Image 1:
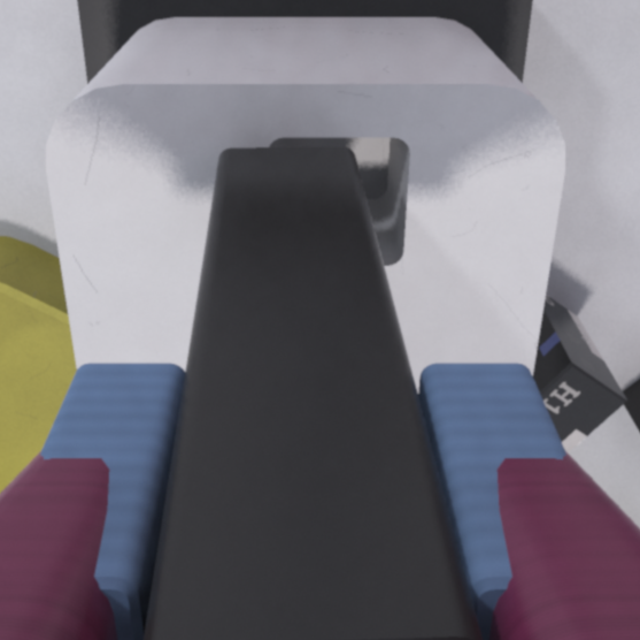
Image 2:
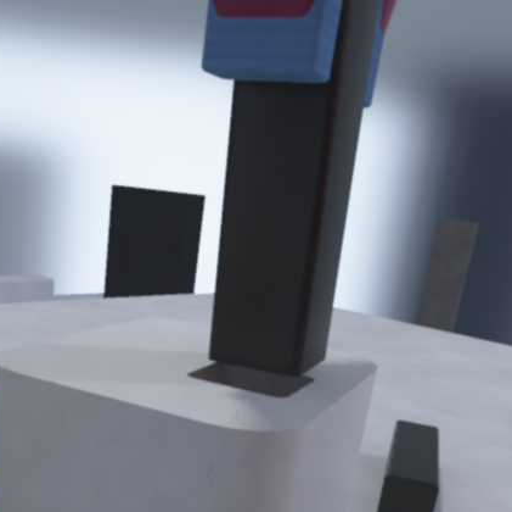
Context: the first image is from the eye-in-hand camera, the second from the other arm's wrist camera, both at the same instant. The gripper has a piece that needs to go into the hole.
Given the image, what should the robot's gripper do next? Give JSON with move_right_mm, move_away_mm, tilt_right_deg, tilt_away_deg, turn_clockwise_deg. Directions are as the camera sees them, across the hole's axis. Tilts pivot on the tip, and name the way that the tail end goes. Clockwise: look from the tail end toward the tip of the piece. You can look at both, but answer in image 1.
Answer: {"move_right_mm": 7.2, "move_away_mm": 0.3, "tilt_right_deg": -2, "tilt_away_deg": -1, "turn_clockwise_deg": 0}
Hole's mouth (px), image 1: (337, 204)
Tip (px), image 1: (287, 210)
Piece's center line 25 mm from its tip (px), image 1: (292, 301)
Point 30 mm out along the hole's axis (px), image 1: (347, 308)
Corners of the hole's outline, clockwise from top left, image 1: (266, 137), (411, 137), (402, 266), (269, 266)
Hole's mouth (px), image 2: (252, 377)
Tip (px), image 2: (267, 358)
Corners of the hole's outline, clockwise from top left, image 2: (182, 375), (225, 358), (317, 378), (284, 399)
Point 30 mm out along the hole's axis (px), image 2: (276, 216)
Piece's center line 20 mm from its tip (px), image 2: (280, 257)
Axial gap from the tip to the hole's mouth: 2.5 mm
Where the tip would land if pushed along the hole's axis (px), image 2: (265, 370)
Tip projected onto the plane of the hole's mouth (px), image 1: (288, 203)
